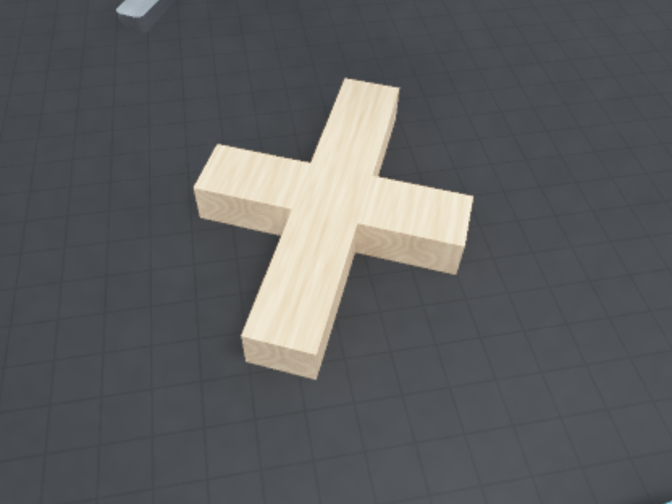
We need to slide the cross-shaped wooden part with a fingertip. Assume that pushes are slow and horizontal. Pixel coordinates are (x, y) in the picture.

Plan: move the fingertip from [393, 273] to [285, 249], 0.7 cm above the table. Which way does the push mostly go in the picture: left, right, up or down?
left

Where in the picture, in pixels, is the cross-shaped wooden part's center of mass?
[332, 207]

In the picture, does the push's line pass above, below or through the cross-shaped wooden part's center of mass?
Below it

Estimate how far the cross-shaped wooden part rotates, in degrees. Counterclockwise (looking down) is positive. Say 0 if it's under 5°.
-25
